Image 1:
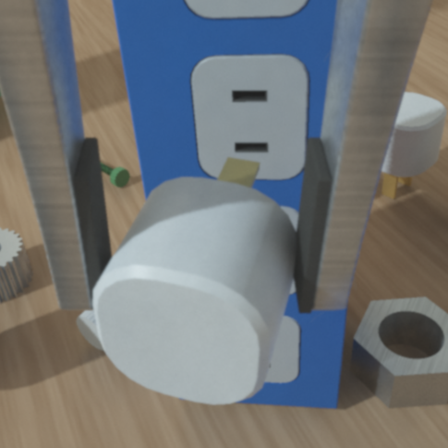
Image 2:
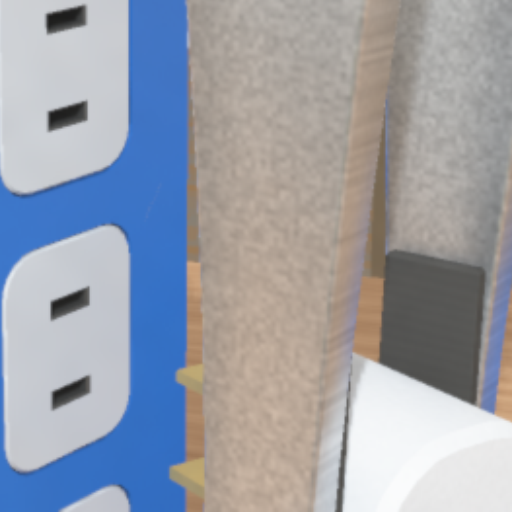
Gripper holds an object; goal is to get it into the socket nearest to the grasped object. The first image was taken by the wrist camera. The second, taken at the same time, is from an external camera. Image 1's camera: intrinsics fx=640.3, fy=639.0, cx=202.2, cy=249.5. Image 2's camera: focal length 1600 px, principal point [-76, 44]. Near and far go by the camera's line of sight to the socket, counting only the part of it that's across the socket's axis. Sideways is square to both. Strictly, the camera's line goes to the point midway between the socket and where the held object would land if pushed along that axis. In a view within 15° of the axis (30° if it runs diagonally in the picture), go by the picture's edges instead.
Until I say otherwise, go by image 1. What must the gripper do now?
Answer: Swing the object's back end 9 degrees right, pivoting on its tip. Roll it 4 degrees counterclockwise, as seen from its back end. Shift the object 0.31 cm towards the camera. Then push it straight in.
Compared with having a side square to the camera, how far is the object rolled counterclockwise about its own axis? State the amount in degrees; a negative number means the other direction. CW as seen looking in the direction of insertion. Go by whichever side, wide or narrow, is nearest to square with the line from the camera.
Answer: 16
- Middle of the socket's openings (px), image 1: [250, 122]
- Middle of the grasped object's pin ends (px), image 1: [242, 188]
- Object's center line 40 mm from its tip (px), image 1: [180, 338]
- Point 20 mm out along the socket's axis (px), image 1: [243, 174]
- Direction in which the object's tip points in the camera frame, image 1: [0.29, -0.65, 0.70]
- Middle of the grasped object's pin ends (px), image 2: [190, 418]
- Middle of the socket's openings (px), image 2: [70, 348]
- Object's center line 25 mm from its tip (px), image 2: [341, 501]
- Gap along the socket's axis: 2.03 cm
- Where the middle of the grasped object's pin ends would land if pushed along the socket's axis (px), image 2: [70, 370]
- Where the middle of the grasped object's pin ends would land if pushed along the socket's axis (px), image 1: [250, 134]
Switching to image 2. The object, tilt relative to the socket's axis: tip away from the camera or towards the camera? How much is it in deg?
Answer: Away, 8 degrees
